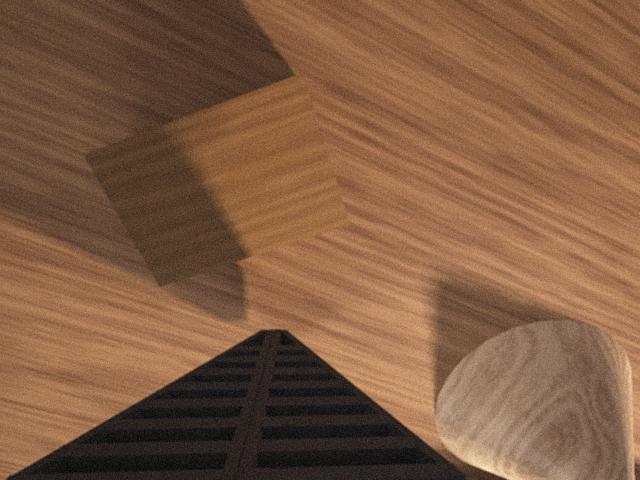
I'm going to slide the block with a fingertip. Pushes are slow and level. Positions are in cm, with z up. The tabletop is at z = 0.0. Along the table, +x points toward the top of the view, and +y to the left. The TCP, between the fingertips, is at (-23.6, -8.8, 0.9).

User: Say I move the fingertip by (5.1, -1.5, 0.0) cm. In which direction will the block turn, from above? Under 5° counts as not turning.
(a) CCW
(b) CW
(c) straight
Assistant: a

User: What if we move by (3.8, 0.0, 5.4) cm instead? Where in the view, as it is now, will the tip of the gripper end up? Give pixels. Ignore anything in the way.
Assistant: (195, 403)
